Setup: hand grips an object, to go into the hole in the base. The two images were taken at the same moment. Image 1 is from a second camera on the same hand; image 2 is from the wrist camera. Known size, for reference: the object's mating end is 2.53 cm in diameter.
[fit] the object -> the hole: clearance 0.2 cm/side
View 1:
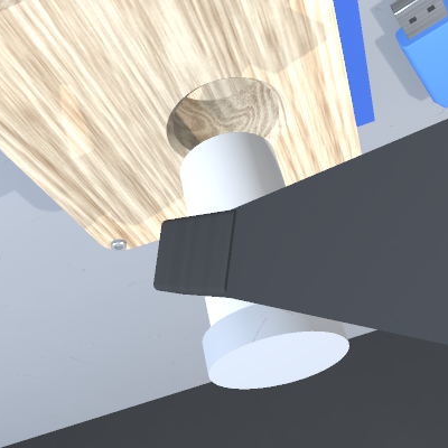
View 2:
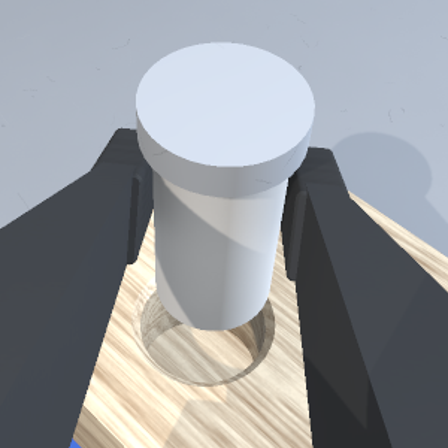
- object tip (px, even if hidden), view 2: (212, 282)
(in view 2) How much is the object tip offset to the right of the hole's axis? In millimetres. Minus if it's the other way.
+1.2
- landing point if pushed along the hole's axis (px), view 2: (209, 312)
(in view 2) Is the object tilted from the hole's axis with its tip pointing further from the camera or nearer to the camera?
further
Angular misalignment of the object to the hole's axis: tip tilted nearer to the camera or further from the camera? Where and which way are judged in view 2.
further
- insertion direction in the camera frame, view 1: [-0.13, -0.86, 0.49]
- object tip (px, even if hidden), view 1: (227, 164)
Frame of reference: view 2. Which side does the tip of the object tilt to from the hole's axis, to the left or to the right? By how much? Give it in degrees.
1 degree right
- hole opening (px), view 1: (227, 125)
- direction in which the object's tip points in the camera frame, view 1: [-0.16, -0.85, 0.51]
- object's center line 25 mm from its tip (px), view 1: (247, 242)
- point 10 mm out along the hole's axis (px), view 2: (205, 295)
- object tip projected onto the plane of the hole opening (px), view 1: (219, 129)
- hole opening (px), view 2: (203, 319)
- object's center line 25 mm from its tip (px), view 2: (217, 212)
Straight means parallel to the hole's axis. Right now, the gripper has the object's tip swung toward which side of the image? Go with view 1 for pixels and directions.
Left
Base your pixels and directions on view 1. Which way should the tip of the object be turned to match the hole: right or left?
Right
